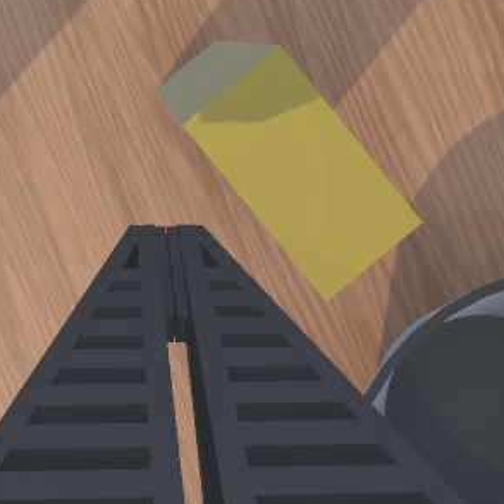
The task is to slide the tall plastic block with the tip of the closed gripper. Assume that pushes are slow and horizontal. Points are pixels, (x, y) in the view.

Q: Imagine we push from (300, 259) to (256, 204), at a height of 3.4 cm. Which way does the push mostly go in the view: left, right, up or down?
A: up

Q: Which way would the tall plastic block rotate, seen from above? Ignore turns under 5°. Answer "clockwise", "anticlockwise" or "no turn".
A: clockwise
